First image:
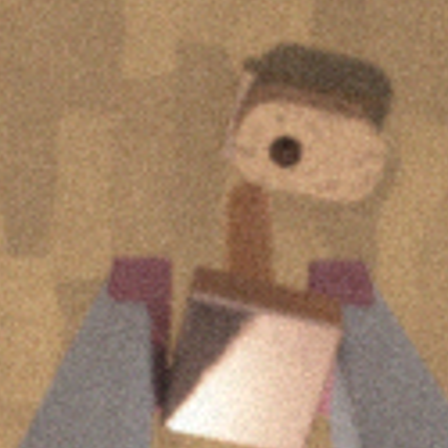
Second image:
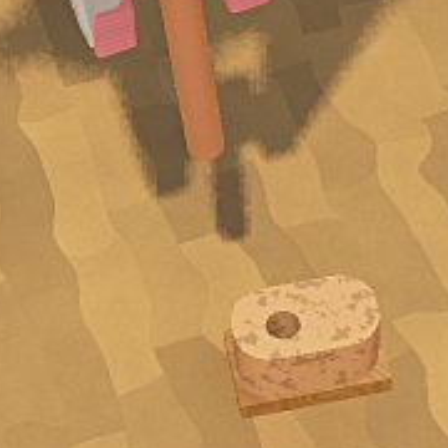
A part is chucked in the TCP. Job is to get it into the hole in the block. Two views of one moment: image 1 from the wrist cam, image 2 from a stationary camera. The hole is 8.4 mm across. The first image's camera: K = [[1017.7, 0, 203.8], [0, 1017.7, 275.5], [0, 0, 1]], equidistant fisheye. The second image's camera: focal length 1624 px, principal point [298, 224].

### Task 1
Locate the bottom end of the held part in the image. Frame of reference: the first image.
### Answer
[248, 203]

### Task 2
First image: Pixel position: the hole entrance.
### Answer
[285, 151]

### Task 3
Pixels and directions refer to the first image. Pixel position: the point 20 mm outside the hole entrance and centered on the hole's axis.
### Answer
[292, 180]

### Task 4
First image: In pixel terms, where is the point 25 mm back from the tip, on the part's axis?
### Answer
[248, 253]

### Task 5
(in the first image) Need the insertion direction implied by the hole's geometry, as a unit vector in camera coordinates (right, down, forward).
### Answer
[0.01, -0.43, 0.90]

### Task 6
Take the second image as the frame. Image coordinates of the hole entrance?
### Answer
[283, 325]

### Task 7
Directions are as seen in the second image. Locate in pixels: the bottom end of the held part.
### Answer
[206, 146]

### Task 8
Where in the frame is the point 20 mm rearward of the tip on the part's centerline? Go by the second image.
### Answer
[194, 79]

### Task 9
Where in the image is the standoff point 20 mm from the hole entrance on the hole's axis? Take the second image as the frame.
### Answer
[280, 275]

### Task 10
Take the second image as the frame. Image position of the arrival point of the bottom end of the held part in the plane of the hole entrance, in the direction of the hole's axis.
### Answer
[223, 310]

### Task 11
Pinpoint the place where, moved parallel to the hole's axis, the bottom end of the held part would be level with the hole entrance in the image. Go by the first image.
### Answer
[239, 109]

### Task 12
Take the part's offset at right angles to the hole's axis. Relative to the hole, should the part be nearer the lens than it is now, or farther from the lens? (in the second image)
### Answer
Nearer

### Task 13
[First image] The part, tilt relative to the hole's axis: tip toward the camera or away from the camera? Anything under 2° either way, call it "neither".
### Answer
Away
